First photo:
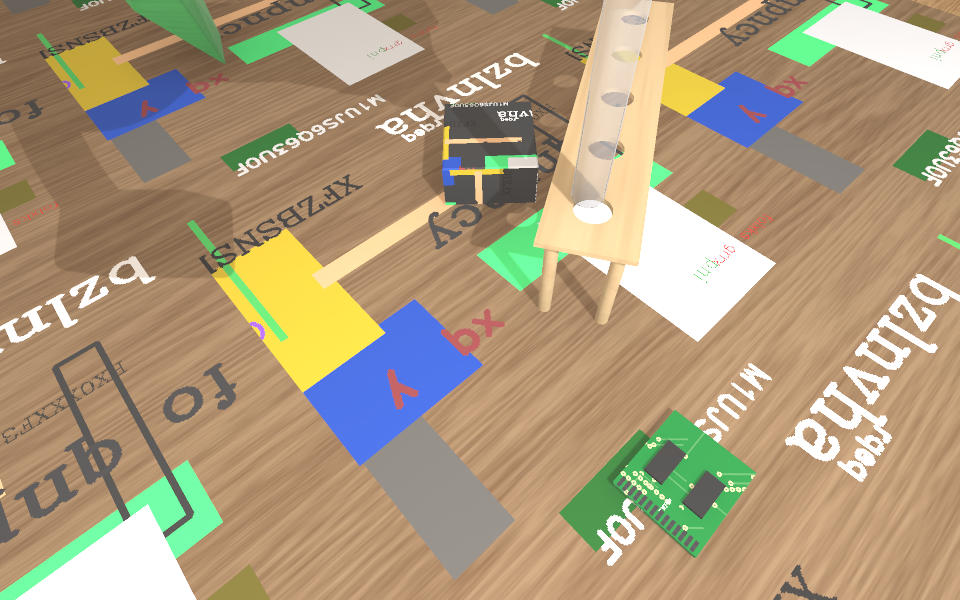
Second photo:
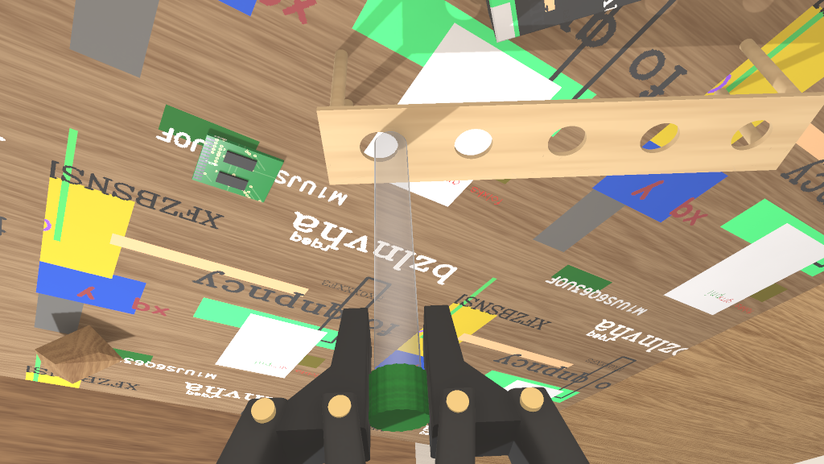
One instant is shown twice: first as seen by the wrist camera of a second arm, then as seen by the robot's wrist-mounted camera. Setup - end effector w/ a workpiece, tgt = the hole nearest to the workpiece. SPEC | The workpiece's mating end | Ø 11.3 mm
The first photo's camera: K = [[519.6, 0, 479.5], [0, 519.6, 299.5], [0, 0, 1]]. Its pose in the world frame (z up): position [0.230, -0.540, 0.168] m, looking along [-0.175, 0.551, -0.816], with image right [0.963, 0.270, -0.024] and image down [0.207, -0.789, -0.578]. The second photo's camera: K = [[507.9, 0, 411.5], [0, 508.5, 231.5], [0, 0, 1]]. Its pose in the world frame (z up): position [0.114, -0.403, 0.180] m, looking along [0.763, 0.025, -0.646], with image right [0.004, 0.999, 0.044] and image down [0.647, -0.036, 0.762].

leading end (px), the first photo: (587, 197)
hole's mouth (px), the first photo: (592, 209)
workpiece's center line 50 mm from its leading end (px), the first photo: (616, 56)
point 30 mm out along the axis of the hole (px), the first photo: (608, 135)
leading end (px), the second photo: (390, 143)
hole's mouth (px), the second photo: (379, 147)
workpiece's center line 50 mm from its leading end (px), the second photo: (394, 259)
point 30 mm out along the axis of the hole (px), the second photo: (379, 210)
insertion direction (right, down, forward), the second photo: [-0.04, -0.76, 0.65]
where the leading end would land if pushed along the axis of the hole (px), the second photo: (390, 141)
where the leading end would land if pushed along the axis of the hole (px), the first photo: (586, 199)
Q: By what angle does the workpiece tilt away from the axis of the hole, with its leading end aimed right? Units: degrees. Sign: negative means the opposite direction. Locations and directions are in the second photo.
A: 0
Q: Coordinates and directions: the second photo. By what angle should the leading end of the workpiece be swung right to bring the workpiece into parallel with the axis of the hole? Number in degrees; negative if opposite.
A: 0
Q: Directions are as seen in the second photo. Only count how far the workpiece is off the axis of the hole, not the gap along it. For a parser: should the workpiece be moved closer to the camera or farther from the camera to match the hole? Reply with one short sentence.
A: It should be moved farther from the camera.
